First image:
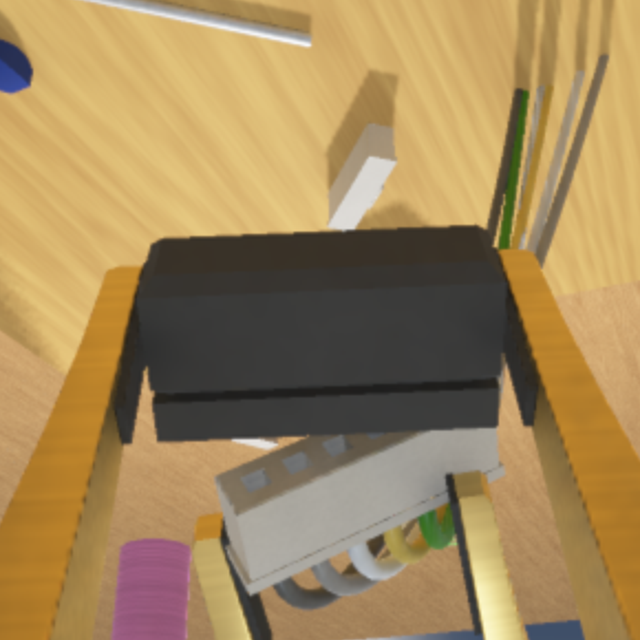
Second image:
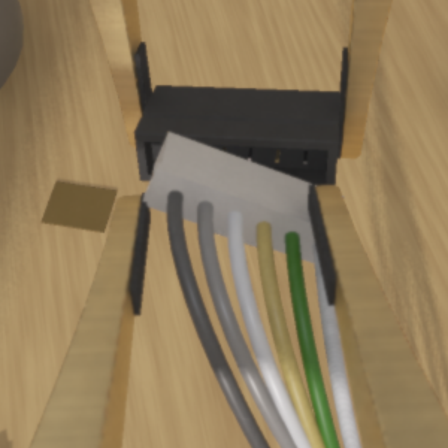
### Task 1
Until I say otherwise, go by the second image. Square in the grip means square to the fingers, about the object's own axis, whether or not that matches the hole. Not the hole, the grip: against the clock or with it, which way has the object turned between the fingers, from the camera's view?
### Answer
with
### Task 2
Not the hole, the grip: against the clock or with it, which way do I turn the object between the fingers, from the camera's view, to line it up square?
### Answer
against
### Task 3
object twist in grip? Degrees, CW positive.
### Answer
+25°
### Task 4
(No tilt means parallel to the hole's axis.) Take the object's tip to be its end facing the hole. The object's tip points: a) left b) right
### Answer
a
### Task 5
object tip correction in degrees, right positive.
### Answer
5
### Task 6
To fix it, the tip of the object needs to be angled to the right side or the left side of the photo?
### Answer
It needs to be angled to the right side.
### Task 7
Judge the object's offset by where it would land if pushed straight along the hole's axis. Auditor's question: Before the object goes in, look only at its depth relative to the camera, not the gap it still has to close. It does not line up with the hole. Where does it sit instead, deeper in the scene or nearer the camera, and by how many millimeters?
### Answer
Nearer the camera, 1 mm
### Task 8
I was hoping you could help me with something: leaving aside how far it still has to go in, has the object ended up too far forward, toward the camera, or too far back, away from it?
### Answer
forward
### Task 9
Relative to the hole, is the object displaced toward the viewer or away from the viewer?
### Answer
Toward the viewer
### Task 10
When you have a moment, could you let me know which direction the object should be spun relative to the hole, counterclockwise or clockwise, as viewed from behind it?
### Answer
Counterclockwise
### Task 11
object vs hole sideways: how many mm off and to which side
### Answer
4 mm, right
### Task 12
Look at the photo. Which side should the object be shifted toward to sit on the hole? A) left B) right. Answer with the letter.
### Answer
A
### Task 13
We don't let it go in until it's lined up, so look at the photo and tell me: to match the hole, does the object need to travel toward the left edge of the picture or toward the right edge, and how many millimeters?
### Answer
Toward the left edge, 4 mm
